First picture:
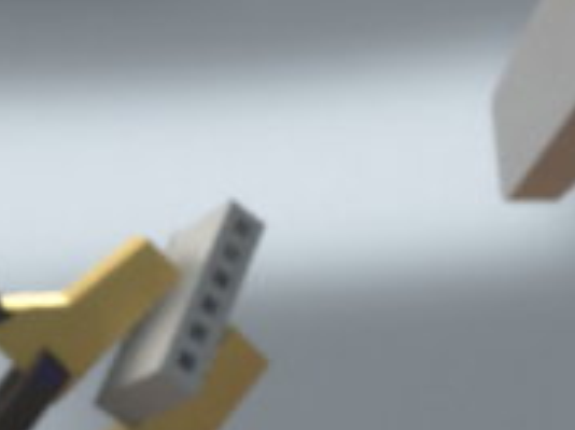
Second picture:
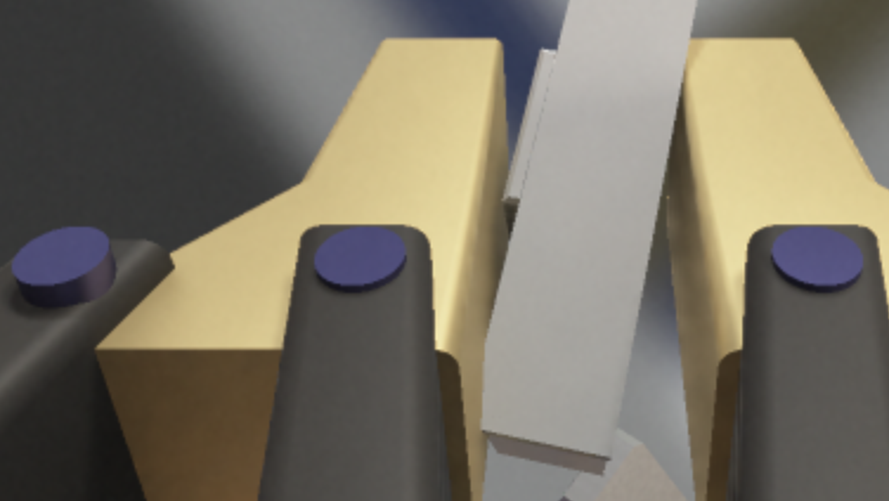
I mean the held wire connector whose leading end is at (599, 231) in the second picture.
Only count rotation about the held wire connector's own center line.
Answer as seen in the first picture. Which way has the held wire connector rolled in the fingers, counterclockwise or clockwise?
counterclockwise
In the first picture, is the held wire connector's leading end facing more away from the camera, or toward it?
toward
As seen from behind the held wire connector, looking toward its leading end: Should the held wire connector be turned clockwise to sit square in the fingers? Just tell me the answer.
no
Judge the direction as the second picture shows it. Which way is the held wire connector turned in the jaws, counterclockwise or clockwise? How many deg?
12° clockwise
